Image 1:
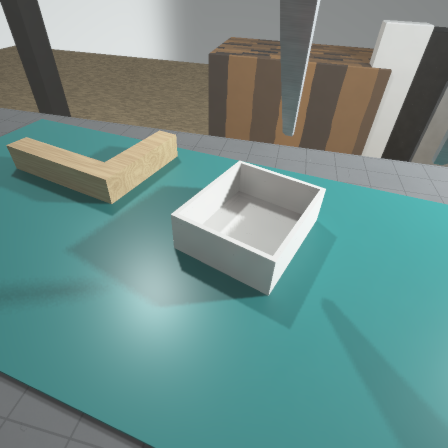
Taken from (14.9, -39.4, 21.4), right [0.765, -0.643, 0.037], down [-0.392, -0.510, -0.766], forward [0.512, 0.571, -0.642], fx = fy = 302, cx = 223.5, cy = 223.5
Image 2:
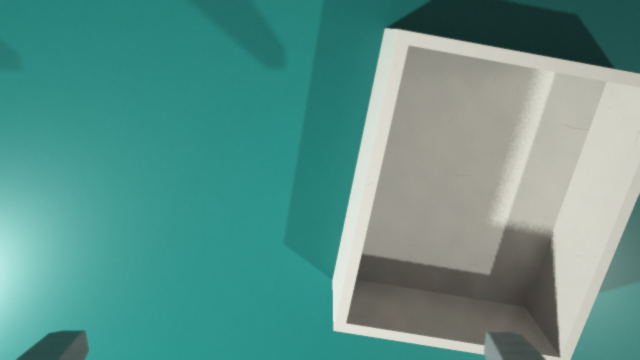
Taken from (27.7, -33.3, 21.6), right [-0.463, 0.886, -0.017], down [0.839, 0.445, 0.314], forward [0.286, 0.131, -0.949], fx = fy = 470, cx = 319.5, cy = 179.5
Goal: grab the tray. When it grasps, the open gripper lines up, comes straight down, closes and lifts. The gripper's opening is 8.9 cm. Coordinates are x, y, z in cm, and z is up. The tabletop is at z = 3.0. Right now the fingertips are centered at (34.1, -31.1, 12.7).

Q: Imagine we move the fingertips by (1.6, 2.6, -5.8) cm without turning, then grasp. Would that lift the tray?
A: No

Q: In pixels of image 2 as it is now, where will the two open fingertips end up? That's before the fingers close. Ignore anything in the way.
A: (220, 299) and (469, 300)
